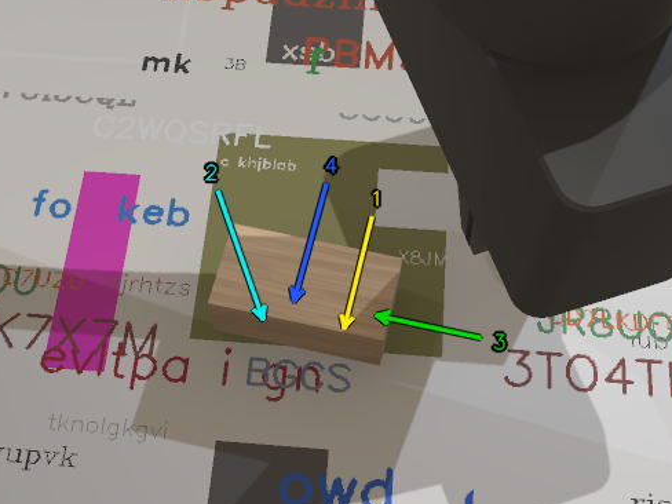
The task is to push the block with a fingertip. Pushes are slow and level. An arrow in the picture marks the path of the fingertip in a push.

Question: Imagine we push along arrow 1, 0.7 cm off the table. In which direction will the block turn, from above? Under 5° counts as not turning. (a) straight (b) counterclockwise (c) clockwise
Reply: c
